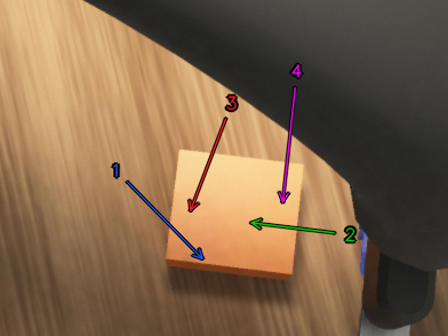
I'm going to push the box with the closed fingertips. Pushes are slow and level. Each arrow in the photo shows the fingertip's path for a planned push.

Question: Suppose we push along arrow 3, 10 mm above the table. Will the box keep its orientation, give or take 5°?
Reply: No.
